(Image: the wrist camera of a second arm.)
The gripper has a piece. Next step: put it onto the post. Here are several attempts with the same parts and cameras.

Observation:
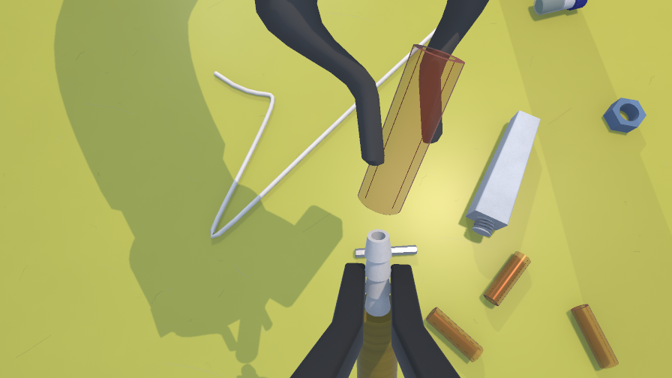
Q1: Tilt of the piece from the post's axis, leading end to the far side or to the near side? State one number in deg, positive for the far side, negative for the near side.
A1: -3
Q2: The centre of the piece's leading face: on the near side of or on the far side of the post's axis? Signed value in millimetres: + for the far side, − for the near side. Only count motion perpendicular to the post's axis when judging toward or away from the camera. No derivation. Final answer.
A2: 5.8

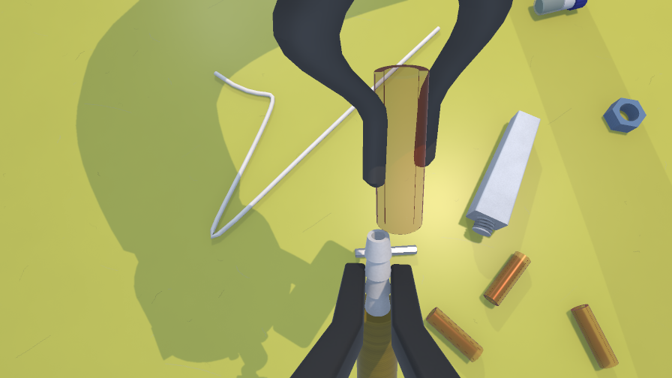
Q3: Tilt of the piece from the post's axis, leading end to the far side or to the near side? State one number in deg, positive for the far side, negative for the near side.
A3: 0
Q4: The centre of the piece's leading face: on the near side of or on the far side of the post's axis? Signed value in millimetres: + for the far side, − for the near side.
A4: 4.3

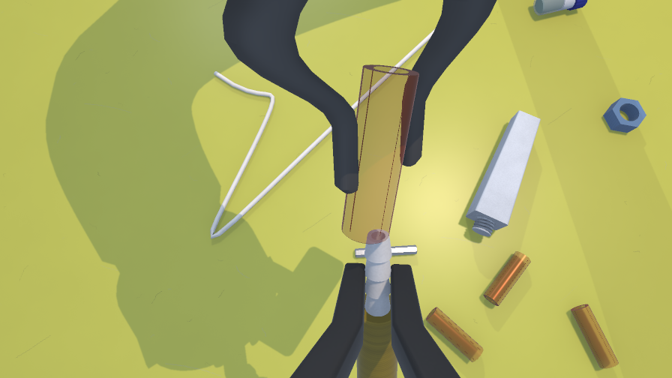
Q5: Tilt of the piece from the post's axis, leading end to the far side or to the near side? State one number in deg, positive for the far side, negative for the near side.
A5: -7
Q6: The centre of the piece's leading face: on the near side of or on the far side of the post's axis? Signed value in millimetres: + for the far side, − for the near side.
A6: -3.8

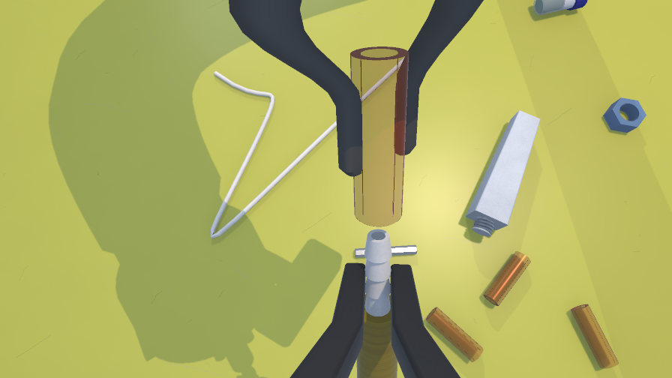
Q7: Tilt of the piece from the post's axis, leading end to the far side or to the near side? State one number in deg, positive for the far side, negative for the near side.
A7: 0
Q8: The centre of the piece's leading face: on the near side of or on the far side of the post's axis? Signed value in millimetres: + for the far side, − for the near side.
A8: 0.1

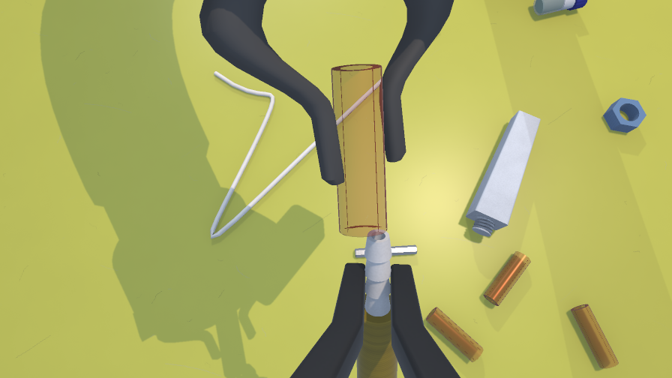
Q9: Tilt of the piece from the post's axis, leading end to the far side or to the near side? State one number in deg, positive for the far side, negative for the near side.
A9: -21
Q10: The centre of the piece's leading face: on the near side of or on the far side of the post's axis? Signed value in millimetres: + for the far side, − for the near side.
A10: -3.7

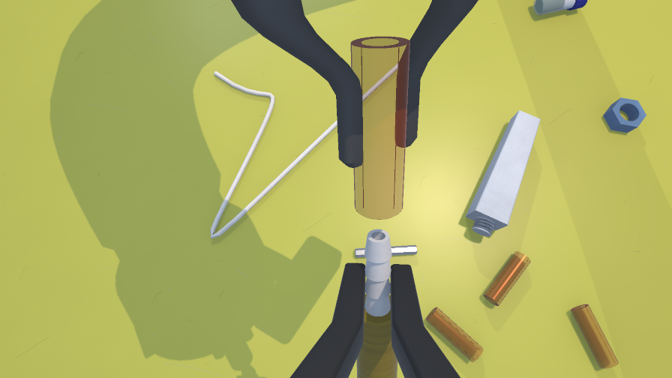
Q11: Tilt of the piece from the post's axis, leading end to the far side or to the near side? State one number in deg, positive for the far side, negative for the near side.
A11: 0
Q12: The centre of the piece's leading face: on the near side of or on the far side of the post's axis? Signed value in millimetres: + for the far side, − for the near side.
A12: 0.0

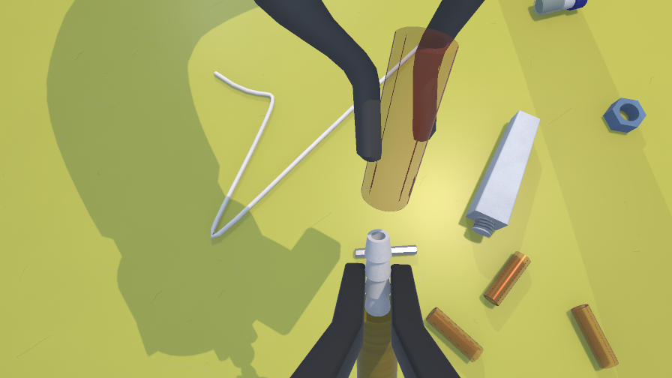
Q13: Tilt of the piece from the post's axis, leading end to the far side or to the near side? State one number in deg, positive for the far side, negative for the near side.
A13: 11
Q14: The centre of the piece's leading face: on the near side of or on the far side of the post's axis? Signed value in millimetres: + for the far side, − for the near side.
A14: 0.8

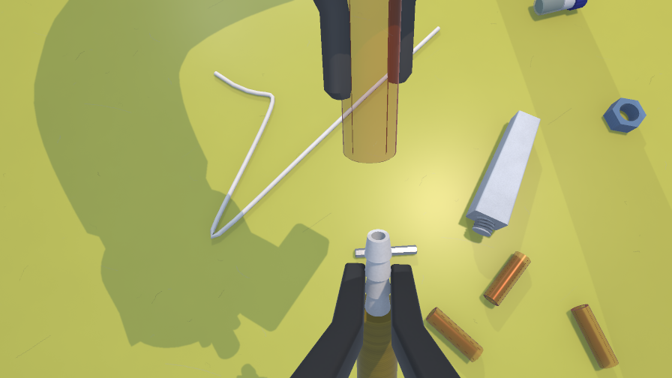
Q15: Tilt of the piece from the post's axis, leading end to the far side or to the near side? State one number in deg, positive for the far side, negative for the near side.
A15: 0
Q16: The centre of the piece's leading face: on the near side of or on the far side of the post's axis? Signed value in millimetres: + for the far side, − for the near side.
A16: -2.3
